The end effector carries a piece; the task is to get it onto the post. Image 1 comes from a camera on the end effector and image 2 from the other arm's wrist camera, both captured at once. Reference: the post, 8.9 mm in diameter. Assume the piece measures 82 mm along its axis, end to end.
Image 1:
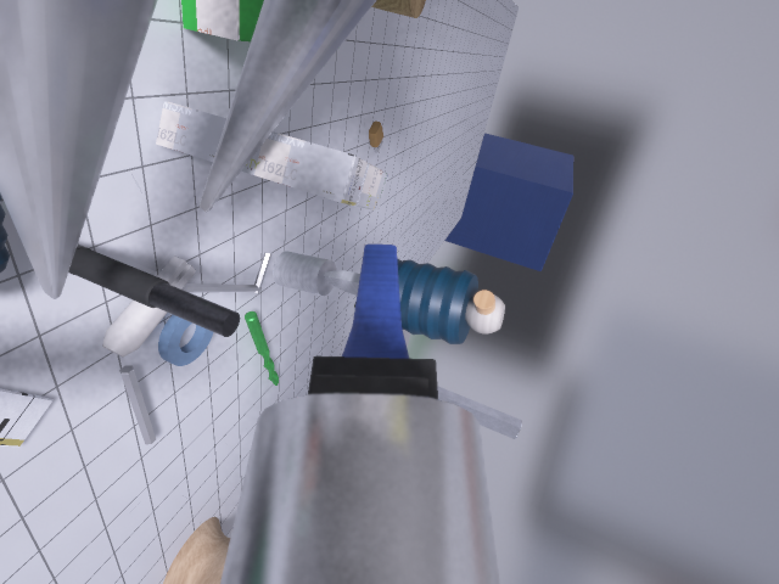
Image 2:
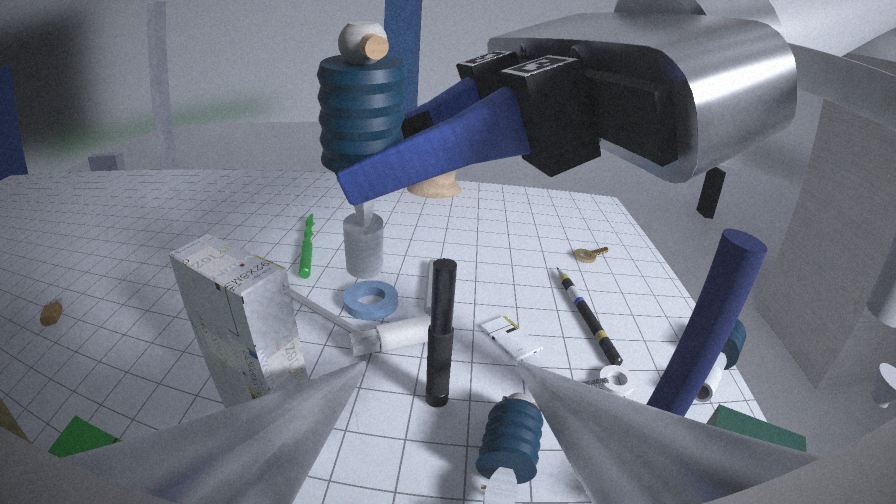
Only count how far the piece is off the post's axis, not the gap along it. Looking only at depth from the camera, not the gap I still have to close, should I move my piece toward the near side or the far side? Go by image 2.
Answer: Toward the far side.
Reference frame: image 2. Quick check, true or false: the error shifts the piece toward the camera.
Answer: True
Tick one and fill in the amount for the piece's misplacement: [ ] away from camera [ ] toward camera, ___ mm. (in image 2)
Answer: Toward camera, 4.4 mm
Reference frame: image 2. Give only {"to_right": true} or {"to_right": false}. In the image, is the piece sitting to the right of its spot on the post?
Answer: {"to_right": false}
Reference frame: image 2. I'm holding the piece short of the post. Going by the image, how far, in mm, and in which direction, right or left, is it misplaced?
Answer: 29.0 mm, left
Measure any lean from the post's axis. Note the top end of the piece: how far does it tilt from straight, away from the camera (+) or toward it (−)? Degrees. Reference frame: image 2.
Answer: -11°
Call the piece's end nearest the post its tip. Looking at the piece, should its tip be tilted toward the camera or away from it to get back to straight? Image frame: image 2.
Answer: toward
